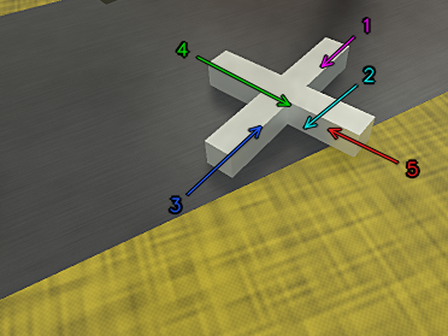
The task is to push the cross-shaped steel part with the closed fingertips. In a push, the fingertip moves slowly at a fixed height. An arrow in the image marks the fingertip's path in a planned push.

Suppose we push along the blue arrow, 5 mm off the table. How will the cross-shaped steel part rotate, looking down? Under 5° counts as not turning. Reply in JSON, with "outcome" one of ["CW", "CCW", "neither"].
{"outcome": "neither"}
